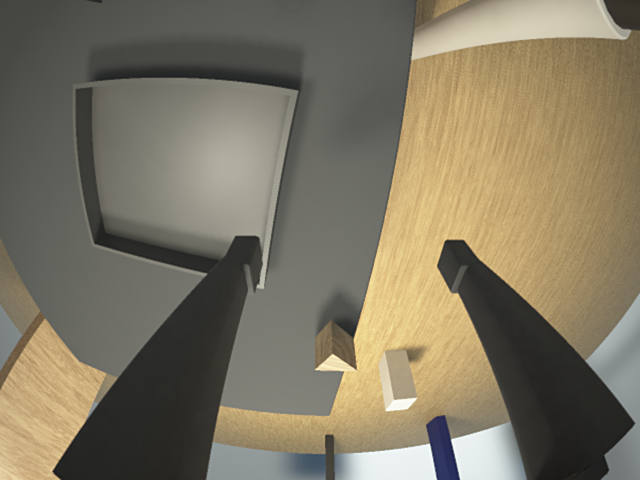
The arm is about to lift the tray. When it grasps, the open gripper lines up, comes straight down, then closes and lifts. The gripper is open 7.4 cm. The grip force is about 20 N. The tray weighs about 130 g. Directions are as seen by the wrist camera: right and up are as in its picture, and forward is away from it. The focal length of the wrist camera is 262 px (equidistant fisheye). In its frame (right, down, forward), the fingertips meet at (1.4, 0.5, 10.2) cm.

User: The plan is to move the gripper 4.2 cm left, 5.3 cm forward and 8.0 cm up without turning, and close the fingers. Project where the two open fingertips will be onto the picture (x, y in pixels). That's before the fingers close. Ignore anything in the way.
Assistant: (221, 126) and (333, 123)

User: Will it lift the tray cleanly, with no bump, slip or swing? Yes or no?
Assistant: Yes
